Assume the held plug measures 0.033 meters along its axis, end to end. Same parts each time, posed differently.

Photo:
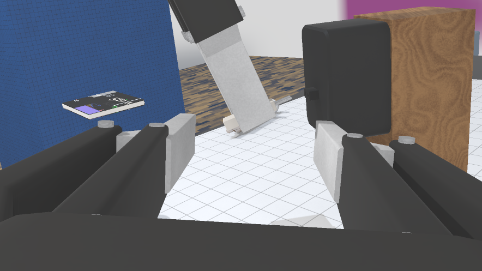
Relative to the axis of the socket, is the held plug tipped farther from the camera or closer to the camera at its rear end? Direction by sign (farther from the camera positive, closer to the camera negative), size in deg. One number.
8.8

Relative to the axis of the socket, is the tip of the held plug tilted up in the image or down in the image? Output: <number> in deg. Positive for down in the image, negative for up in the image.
-14.3

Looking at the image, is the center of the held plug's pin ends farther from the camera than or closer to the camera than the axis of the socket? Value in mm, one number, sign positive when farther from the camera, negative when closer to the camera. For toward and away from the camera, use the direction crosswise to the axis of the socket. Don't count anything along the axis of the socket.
-3.1

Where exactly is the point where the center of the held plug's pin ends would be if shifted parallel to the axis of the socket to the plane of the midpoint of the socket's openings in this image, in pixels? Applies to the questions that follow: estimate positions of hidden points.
(308, 94)

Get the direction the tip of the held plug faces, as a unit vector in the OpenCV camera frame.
[0.92, -0.39, -0.02]

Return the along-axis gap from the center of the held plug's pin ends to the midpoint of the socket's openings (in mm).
8.6

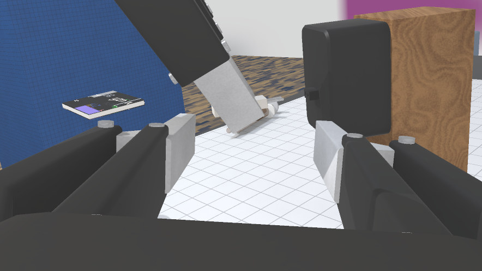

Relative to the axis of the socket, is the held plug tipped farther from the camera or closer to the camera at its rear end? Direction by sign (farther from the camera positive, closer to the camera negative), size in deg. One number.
-1.4

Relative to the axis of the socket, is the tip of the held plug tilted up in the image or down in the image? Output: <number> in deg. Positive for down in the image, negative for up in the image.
-1.7

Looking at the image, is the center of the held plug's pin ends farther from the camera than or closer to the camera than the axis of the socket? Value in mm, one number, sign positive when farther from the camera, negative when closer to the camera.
0.0

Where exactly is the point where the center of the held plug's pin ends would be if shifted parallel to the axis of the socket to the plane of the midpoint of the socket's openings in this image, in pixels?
(306, 94)

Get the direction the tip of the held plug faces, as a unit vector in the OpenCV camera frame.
[0.97, -0.18, 0.16]

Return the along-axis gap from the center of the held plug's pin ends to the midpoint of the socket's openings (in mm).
11.9

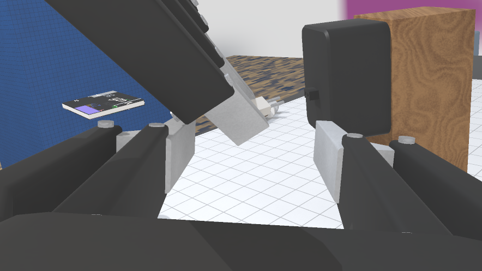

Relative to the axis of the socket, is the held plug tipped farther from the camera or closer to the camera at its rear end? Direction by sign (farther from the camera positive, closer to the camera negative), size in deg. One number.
-15.2

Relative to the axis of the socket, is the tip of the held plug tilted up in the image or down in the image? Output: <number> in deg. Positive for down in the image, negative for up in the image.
-8.6

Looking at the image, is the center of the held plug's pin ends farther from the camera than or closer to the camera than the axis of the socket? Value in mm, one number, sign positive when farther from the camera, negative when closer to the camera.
-3.1

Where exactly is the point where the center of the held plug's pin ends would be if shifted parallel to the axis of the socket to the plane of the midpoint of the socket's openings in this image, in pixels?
(308, 95)

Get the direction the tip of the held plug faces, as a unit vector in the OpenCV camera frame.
[0.87, -0.30, 0.38]

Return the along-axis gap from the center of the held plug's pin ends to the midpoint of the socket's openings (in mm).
13.1

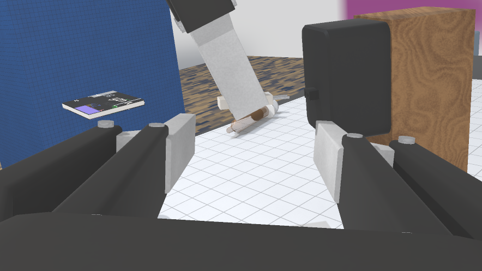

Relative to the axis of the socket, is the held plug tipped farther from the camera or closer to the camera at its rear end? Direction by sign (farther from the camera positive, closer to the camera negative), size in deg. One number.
-0.9

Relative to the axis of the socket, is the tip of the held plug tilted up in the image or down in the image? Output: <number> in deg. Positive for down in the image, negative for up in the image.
2.8

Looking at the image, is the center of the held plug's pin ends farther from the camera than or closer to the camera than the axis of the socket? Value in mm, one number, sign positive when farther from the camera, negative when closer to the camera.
1.0

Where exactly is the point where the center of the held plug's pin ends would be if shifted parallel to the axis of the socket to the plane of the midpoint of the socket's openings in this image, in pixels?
(306, 93)

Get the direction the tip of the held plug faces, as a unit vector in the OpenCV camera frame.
[0.98, -0.11, 0.16]

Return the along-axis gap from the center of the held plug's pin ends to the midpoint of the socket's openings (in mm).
8.8

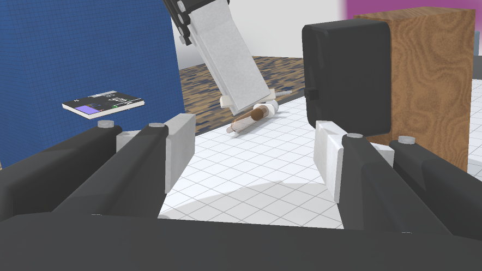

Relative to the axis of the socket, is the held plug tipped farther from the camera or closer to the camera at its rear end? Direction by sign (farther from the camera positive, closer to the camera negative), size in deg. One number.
0.2

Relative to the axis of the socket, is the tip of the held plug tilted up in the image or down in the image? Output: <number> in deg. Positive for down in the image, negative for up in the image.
0.1

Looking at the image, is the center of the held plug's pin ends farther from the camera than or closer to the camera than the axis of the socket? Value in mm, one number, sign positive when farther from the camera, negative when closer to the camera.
-0.6

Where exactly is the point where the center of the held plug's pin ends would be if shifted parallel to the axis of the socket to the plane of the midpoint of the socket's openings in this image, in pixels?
(306, 89)

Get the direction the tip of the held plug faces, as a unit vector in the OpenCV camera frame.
[0.98, -0.15, 0.14]

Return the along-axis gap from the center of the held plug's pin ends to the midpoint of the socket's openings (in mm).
7.7

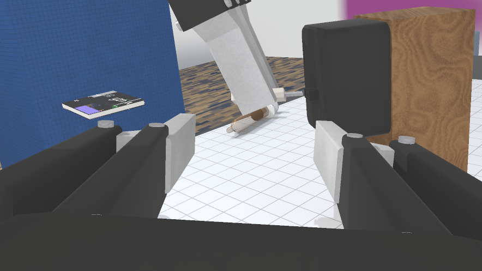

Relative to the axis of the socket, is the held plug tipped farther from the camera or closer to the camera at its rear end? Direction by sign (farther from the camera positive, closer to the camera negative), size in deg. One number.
20.7

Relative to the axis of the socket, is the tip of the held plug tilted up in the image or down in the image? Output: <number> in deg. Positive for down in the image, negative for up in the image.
4.7

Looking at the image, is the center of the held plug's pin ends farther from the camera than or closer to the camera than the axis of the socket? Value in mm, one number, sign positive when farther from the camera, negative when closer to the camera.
-4.4

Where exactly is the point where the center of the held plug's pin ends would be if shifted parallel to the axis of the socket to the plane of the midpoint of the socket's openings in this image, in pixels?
(309, 92)

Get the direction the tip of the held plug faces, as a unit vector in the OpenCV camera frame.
[0.98, -0.05, -0.21]

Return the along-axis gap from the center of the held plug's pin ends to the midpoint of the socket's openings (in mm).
3.1

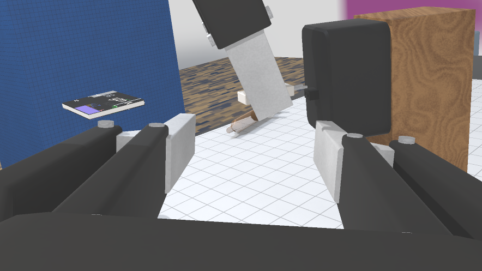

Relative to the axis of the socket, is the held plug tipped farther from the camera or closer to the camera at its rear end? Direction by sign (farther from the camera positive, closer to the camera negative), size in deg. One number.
-16.0

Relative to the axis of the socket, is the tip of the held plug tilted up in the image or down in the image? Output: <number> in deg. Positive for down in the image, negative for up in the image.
-2.5

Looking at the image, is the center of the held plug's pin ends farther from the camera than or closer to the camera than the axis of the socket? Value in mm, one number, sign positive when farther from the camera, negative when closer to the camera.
-1.2

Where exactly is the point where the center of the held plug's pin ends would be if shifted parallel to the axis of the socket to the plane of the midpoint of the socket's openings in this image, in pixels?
(306, 85)

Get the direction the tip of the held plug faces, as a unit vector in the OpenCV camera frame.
[0.89, -0.20, 0.41]

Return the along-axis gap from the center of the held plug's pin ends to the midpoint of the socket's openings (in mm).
0.8

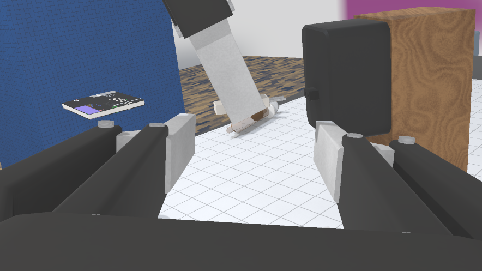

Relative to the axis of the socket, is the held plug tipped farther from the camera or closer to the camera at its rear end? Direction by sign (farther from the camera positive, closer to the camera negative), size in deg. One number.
0.0

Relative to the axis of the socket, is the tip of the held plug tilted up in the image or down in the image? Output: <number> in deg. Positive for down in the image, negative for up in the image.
0.0

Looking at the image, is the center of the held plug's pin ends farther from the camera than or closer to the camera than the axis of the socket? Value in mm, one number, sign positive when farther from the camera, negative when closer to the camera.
0.0

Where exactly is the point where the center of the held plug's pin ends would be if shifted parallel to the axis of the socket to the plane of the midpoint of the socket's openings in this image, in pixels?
(306, 94)

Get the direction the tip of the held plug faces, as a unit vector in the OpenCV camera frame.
[0.98, -0.15, 0.14]

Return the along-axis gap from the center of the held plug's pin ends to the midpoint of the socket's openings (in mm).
10.8
